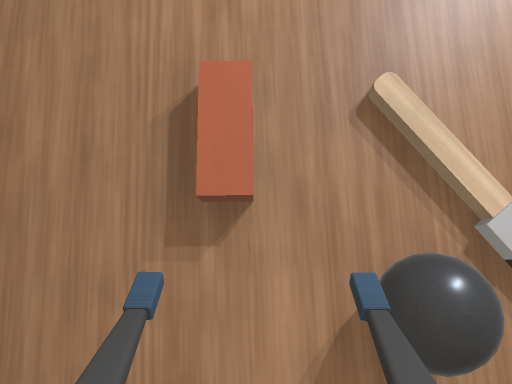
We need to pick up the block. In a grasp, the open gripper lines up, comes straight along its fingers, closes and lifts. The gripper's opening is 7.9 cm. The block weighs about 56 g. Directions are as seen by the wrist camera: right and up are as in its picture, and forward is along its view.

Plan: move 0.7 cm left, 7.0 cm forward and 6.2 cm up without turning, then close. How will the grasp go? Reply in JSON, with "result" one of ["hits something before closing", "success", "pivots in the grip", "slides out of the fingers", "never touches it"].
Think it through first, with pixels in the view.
Open fingertips: [182, 150] and [309, 150]
Their height above the table: 1.1 cm
Way in: clear.
The fingers overlap it by 1.7 cm from their tips.
Width at the pads: 3.4 cm
Once gripped, the pads press on it about 5° from head-on.
Weight: about 56 g
Center of mass: [226, 132]
The pads can hold that.
Answer: {"result": "success"}

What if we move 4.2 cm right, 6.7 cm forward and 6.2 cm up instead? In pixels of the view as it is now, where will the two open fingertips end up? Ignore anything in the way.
[261, 149] and [390, 149]

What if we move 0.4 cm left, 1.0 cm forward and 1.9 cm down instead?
[160, 313] and [335, 314]
